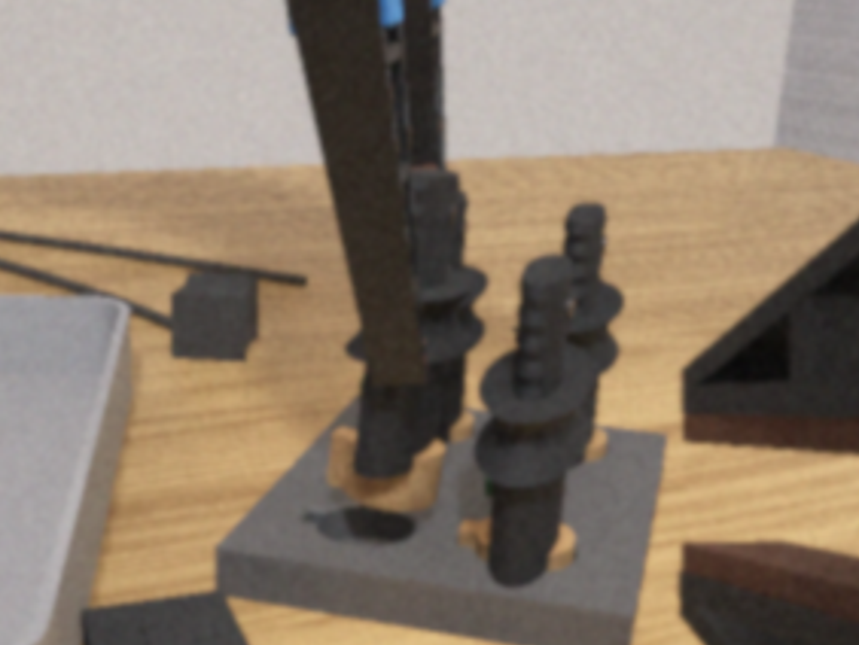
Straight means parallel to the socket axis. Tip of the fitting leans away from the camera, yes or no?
No
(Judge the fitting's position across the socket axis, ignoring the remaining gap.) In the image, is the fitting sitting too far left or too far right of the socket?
Right
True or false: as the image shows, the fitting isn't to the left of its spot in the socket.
True
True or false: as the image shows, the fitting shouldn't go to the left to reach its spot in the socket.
False
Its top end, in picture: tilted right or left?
right
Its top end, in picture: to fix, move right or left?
left
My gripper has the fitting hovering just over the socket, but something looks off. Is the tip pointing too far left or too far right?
Too far left.
